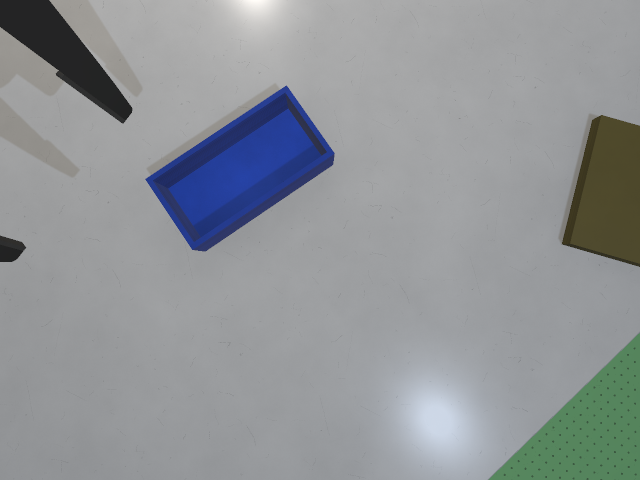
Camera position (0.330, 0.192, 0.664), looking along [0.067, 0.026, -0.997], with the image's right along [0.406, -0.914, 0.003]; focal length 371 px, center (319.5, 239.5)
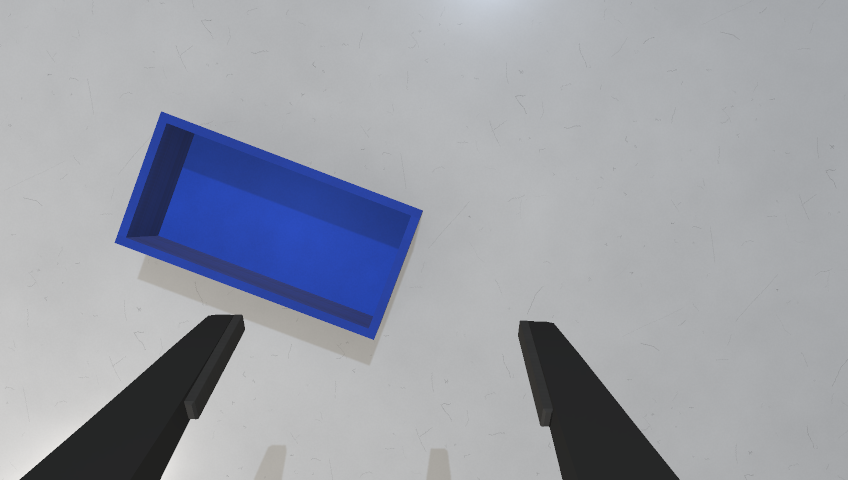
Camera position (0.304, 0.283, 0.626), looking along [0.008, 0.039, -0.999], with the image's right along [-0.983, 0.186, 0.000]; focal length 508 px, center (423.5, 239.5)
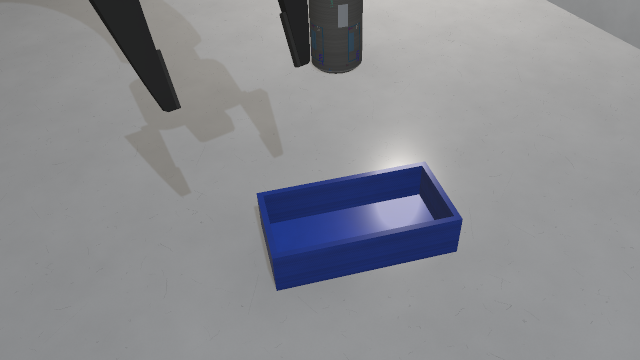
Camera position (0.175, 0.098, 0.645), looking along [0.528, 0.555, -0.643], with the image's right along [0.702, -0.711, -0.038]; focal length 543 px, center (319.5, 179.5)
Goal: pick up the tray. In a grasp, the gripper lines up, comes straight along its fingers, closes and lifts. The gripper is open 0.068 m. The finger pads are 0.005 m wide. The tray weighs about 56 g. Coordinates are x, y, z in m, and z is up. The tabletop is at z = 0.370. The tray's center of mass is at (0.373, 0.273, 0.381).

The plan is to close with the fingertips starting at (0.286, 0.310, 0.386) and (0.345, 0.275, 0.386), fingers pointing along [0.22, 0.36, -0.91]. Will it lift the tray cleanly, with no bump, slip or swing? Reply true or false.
true
